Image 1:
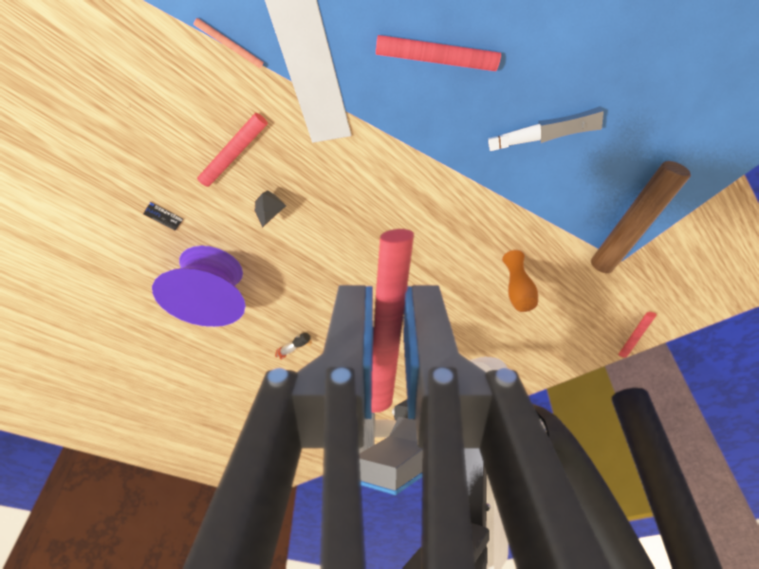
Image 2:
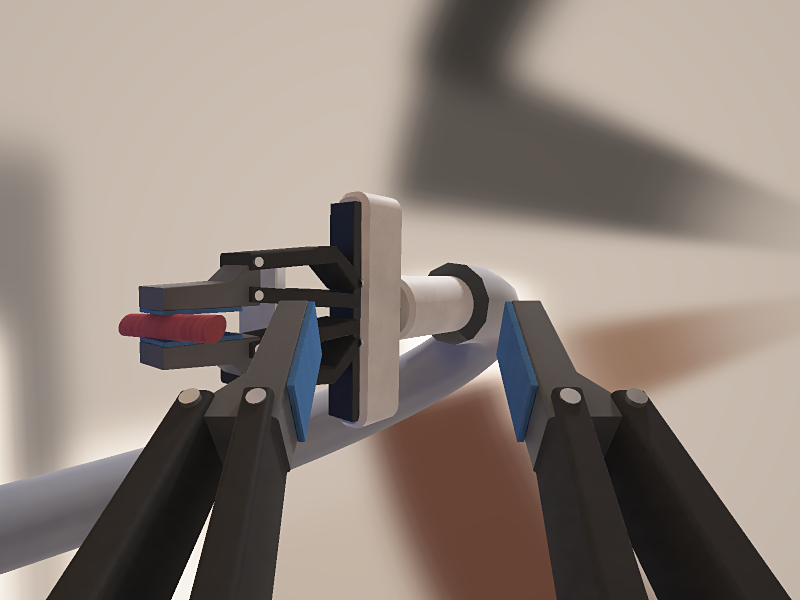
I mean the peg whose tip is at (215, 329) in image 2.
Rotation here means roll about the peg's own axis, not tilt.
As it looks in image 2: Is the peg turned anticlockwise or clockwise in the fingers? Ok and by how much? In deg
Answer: 32° clockwise
